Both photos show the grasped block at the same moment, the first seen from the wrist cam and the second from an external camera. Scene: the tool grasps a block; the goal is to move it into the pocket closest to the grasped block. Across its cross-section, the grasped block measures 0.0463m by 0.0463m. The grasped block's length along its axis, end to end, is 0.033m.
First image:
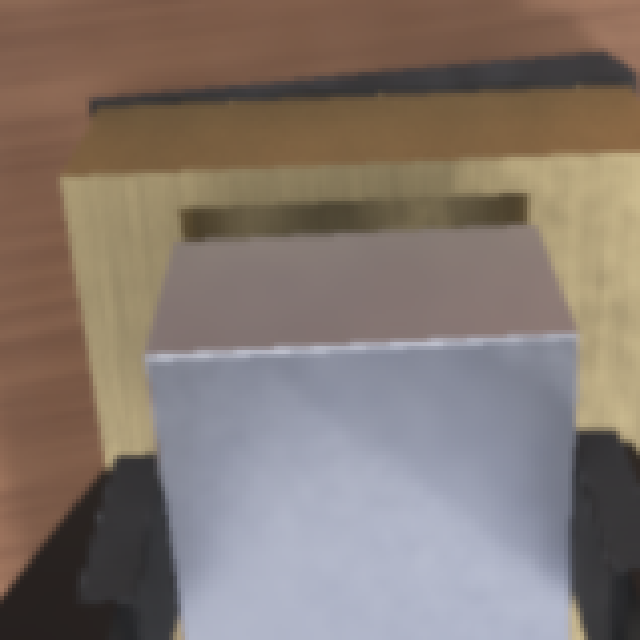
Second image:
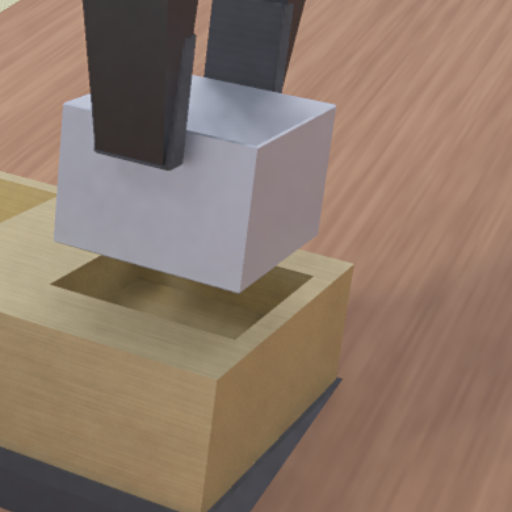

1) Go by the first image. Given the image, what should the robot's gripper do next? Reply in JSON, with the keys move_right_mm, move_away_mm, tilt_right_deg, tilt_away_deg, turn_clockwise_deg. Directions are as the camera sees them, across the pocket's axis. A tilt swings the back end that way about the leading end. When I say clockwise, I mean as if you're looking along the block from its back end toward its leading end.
{"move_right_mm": 0.0, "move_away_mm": -0.1, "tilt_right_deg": 0, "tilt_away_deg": 0, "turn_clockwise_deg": 0}
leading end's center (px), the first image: [365, 391]
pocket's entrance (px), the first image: [363, 356]
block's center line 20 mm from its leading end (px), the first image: [369, 469]
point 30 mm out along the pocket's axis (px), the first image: [369, 466]
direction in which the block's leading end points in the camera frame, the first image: [-0.08, -0.46, 0.89]
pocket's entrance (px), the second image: [185, 280]
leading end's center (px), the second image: [189, 239]
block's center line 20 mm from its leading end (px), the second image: [198, 157]
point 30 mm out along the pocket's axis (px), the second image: [198, 158]
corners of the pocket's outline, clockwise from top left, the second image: [48, 284], [144, 230], [314, 276], [235, 340]
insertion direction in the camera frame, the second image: [-0.09, 0.93, 0.35]
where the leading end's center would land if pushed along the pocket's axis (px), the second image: [185, 279]
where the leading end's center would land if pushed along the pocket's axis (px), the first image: [363, 357]
